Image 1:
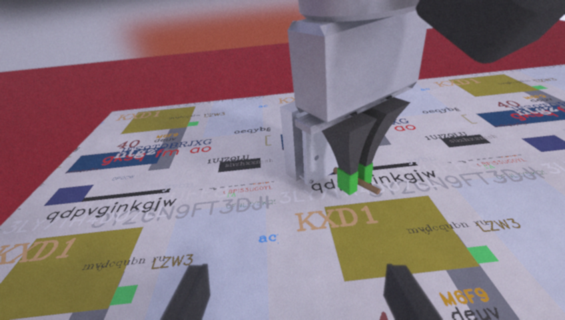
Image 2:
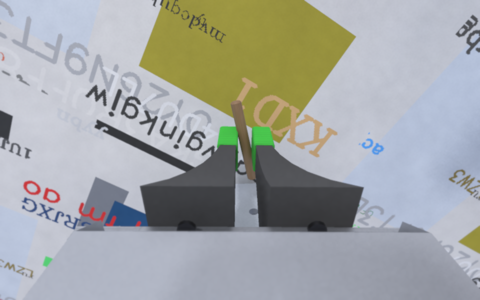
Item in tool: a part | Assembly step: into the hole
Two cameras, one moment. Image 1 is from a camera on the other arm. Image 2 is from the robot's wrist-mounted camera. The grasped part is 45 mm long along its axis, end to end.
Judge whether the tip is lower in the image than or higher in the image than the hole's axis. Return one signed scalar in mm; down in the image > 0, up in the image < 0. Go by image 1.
1
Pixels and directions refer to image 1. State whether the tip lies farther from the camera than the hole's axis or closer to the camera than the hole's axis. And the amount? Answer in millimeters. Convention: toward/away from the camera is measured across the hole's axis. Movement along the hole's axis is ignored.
0 mm
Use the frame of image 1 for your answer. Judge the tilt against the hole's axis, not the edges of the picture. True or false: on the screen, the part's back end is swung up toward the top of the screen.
True
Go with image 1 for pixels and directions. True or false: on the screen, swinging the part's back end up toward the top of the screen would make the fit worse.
True
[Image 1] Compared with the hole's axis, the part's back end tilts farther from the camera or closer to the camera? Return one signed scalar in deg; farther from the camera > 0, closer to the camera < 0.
9
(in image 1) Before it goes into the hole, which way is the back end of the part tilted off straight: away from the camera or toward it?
The back end is tilted 9° away from the camera.
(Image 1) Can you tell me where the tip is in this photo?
[334, 169]
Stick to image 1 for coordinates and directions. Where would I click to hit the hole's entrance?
[316, 157]
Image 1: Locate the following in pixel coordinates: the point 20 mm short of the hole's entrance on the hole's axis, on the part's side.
[331, 166]
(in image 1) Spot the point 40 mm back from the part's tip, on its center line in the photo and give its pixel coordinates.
[374, 189]
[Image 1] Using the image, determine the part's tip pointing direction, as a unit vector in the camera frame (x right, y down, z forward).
[-0.72, -0.41, 0.56]
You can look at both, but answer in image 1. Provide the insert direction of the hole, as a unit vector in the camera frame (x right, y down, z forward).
[-0.61, -0.43, 0.67]
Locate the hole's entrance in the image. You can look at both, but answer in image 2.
[253, 211]
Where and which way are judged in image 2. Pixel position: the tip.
[252, 178]
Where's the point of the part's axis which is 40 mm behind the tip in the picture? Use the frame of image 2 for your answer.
[237, 110]
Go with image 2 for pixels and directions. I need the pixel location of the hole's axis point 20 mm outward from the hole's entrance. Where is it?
[252, 184]
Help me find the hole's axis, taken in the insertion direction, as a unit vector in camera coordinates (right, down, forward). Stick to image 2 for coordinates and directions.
[0.06, 0.89, 0.44]
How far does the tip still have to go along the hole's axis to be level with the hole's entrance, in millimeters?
24 mm
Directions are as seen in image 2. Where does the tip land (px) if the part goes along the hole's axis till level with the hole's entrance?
[253, 210]
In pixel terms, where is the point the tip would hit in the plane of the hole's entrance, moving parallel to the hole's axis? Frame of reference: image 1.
[316, 158]
